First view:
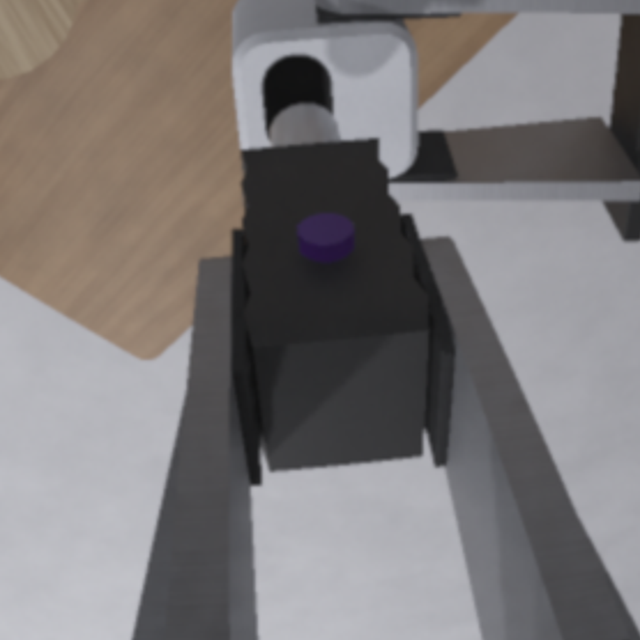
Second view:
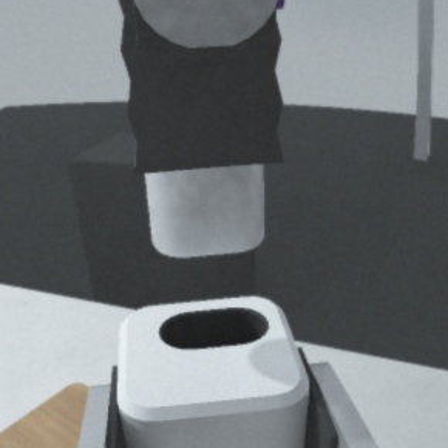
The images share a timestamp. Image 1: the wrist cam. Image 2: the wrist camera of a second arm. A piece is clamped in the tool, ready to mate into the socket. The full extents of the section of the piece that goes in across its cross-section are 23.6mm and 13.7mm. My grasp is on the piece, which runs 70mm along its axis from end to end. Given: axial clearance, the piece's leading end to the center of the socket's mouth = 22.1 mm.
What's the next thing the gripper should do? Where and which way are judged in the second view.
It's lined up and straight, so guide it straight in.

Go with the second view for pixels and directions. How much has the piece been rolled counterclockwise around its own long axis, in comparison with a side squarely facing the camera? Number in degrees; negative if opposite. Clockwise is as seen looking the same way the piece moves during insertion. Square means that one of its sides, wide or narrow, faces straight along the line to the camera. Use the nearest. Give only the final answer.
4
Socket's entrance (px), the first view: (298, 106)
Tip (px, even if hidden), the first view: (305, 154)
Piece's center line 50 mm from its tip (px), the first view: (329, 312)
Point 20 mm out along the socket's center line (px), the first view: (305, 149)
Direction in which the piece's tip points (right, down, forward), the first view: [-0.06, -0.51, 0.86]
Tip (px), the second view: (209, 240)
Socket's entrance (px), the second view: (213, 327)
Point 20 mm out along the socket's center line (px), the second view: (209, 249)
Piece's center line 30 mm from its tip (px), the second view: (200, 100)
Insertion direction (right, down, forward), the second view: [0.07, 0.83, 0.56]
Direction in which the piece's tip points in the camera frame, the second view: [0.07, 0.83, 0.56]
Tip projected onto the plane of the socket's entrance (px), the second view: (213, 327)
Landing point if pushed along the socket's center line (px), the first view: (298, 106)
